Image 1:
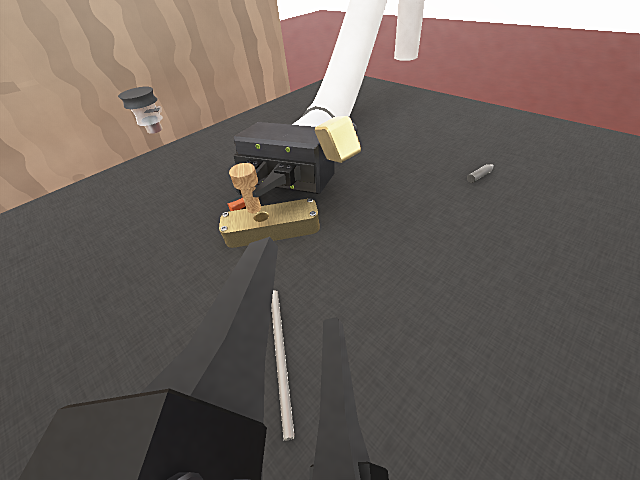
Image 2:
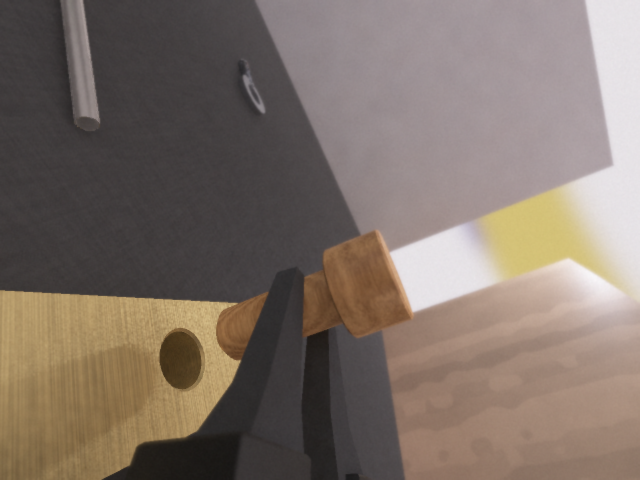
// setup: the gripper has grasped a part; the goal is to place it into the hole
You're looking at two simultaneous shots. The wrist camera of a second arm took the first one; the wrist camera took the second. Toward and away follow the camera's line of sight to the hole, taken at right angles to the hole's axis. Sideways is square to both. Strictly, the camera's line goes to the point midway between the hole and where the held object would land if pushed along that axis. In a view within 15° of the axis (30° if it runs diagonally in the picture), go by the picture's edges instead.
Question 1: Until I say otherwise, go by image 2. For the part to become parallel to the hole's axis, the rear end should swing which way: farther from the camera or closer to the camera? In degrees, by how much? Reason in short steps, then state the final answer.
Tip at [228, 335]
30 mm back along its center line: [332, 296]
If it were straight, that would be at [333, 296]
The difference has a component of 0.2 px closer to the camera
At about 1.04 px/mm, that's 0.2 / 1.04 = 0.2 mm
Its rear end leans asin(0.2 / 30) = 0° that way
Answer: 0°

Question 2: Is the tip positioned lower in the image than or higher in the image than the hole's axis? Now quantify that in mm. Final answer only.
Higher, 1.5 mm

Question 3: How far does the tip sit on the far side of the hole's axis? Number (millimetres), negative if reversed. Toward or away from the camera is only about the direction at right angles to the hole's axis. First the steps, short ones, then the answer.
Image 2: tip at [228, 335], hole at [184, 358]
Image 1: tip at [254, 210], hole at [261, 216]
Let g be the gap along the axis, d the offset away from image 2's camera, and s the offset downward in image 2
s ≈ -1.5 mm
In image 2 it looks 11.0 mm out along the axis: 0.76 g + 0.65 d + 0.01 s = 11.0
In image 1 it looks -4.2 mm across the axis (right is positive): -1.0 d + 0.04 s = -4.2
Solving: g = 11.0 mm, d = 4.1 mm
Answer: +4.1

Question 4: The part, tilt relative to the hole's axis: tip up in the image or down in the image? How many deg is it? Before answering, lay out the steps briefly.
Tip at [228, 335]
30 mm back along its center line: [332, 296]
If it were straight, that would be at [333, 296]
The difference has a component of 0.6 px up in the image
At about 4.21 px/mm, that's 0.6 / 4.21 = 0.1 mm
Its rear end leans asin(0.1 / 30) = 0° that way
Answer: 0°
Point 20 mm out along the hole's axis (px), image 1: [256, 201]
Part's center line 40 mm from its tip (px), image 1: [243, 175]
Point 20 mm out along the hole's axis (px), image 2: [252, 333]
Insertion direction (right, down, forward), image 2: [-0.91, 0.38, 0.19]
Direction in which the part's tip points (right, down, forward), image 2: [-0.90, 0.38, 0.20]
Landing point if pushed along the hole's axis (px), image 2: [193, 348]
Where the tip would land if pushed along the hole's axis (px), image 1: [257, 218]

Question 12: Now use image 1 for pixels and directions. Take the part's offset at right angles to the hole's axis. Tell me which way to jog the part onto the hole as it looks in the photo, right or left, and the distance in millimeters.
Right, 4.2 millimeters

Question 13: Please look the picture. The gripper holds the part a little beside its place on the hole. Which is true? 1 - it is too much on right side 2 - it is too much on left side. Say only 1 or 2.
2
